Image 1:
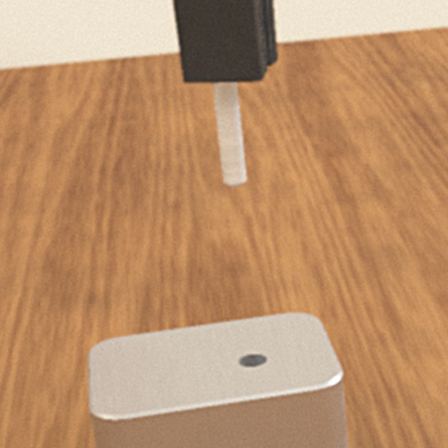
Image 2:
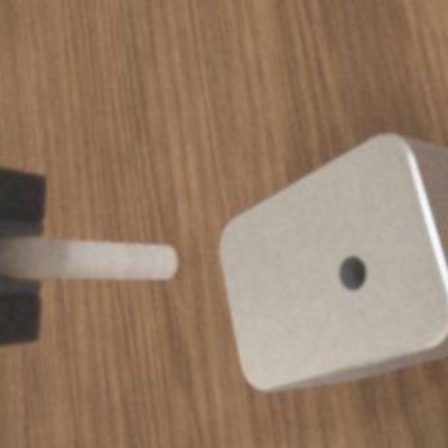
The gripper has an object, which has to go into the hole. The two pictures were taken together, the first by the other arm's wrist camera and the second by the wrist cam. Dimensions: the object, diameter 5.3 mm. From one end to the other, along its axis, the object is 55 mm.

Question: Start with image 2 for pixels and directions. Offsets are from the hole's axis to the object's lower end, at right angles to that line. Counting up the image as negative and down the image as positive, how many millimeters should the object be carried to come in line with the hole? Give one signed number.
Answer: +0.8 mm
